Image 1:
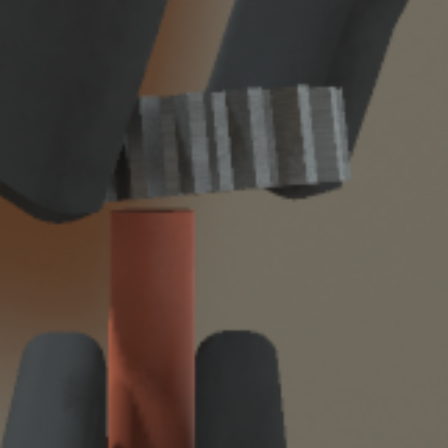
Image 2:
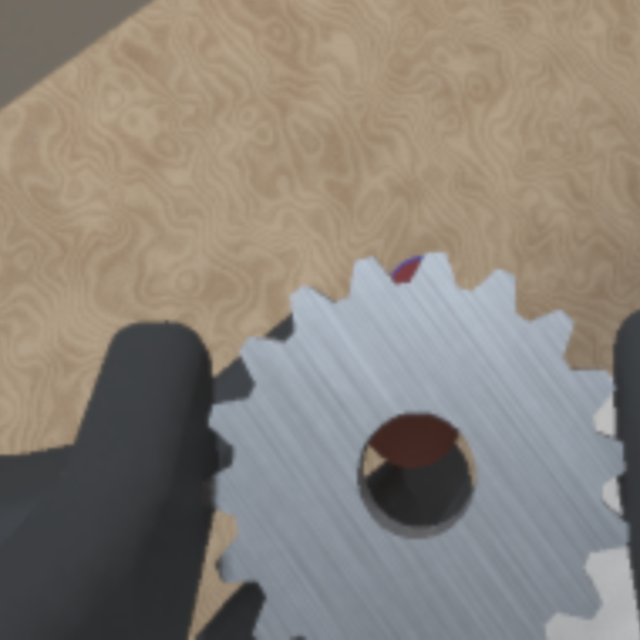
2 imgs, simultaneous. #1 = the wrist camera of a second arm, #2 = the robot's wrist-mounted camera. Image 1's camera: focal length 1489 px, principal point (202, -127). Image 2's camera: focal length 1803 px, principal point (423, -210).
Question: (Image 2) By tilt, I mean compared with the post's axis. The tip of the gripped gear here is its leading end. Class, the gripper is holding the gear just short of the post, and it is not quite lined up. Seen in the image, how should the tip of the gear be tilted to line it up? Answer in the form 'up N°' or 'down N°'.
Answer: up 5°
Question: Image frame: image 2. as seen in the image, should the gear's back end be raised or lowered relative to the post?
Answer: it should be lowered.
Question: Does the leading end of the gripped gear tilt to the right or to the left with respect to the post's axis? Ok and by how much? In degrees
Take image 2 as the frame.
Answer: Right, 1°
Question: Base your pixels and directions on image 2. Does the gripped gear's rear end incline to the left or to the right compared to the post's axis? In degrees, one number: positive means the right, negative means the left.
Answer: -1
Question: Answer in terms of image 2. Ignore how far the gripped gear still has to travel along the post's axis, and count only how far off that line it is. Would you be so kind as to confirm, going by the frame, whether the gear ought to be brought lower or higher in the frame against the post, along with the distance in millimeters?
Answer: Higher, 3.4 mm
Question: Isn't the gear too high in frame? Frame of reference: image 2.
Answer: No
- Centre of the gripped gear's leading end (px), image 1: (187, 194)
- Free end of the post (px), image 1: (152, 210)
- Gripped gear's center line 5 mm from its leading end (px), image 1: (182, 135)
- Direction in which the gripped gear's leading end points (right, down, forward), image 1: [0.09, 0.97, -0.21]
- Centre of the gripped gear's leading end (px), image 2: (420, 467)
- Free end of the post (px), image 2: (411, 412)
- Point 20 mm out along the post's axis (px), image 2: (407, 456)
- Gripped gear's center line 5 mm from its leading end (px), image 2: (418, 472)
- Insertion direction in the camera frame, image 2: [0.00, 0.21, 0.98]
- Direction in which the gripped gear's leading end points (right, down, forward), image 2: [0.03, 0.29, 0.96]
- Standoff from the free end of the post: 0.0014 m
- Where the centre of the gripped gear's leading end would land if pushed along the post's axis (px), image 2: (420, 463)
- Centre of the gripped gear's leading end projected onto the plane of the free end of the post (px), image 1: (187, 211)
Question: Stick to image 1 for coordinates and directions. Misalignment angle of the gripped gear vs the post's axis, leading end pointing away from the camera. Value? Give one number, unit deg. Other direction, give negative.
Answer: -2
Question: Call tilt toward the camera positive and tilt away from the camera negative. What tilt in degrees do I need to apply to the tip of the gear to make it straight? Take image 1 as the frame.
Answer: -2°
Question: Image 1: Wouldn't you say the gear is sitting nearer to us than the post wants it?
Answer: Yes
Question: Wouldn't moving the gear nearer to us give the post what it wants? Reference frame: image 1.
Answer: No
